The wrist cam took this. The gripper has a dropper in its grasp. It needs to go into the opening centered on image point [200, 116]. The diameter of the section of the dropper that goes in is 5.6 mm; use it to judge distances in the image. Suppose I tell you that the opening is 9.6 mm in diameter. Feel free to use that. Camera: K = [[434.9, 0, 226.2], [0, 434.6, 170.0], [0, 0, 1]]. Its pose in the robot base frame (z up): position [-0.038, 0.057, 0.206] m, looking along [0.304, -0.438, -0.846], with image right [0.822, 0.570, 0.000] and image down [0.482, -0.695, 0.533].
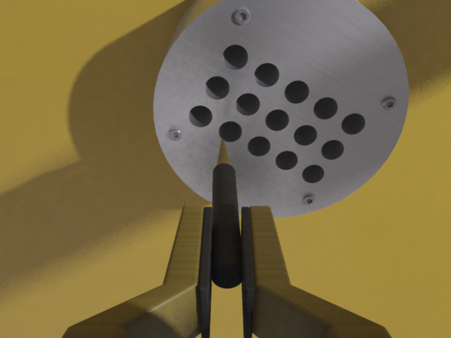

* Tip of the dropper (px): (222, 139)
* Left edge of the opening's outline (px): (188, 115)
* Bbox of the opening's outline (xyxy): [188, 105, 212, 127]
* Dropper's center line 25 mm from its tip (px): (223, 170)
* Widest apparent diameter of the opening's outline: 24 px
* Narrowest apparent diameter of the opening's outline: 22 px
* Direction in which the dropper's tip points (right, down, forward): [-0.02, -0.47, 0.88]
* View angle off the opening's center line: 25.3°

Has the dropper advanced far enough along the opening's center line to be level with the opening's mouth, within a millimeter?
No
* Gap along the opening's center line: 10.6 mm
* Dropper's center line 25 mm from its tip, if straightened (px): (222, 175)
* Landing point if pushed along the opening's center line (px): (223, 127)

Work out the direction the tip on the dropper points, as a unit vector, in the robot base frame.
[0.02, -0.07, -1.00]

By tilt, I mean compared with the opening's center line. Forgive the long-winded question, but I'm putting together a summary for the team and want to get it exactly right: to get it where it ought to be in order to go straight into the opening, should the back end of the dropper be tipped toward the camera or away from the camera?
Away

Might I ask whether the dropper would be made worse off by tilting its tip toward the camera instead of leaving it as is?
No

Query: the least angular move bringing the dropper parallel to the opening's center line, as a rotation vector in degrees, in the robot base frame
[4, 1, 0]

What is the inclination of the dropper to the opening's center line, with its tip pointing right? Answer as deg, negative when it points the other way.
-1.0

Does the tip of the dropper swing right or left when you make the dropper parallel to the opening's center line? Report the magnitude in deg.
1.0° right

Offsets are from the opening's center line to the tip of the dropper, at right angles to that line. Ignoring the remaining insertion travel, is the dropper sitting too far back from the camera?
Yes.

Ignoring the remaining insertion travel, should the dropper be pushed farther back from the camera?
No.

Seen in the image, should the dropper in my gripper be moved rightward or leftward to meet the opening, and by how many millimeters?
Leftward, 9.4 mm

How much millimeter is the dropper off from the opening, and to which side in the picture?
9.4 mm to the right
